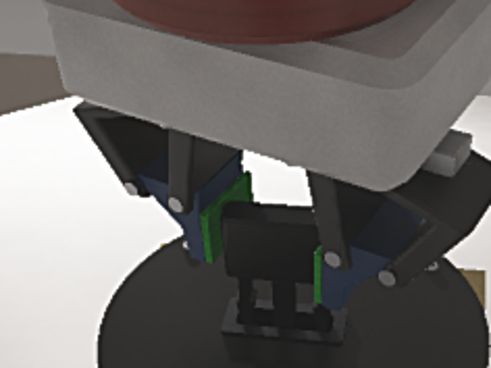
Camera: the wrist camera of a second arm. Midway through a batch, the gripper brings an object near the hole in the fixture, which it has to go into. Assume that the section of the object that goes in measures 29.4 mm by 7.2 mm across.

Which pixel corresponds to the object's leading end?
(285, 319)
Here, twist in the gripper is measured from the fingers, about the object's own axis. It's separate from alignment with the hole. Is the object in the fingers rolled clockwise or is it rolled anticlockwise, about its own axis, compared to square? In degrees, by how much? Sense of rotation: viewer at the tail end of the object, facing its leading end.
anticlockwise, 21 degrees
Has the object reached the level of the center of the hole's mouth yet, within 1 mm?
yes
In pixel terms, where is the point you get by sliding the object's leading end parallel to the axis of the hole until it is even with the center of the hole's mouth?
(285, 320)
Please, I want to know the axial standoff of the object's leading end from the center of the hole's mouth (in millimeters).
0.2 mm
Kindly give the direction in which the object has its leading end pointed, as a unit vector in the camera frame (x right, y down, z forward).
[0.03, 0.65, 0.76]
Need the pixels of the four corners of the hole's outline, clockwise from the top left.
(239, 306), (334, 314), (331, 333), (234, 323)
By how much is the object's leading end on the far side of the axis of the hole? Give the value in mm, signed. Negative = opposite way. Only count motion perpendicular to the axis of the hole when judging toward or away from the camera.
-0.3
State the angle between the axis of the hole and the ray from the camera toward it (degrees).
46 degrees
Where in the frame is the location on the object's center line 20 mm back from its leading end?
(283, 270)
